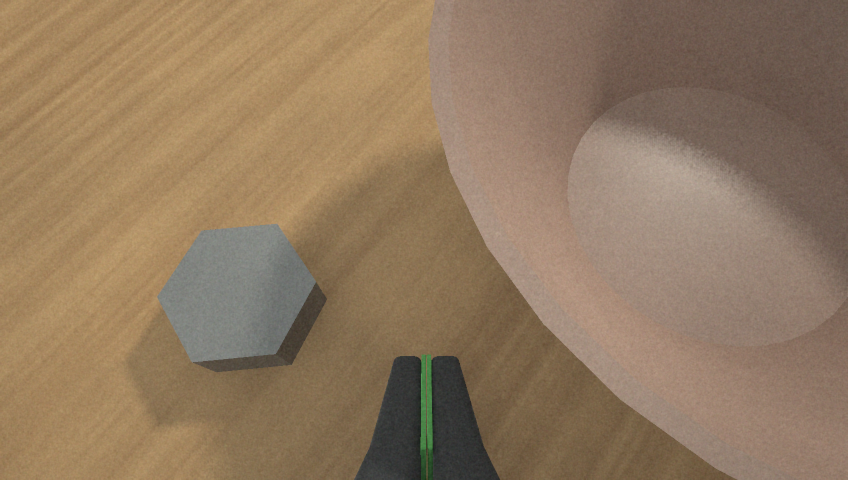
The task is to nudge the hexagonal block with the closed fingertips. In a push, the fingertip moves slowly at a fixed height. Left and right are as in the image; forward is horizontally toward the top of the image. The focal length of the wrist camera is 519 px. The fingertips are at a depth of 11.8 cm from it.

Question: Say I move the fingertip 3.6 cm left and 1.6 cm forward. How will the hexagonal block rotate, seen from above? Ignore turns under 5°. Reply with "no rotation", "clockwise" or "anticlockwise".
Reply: no rotation

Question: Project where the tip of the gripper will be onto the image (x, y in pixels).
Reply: (275, 310)
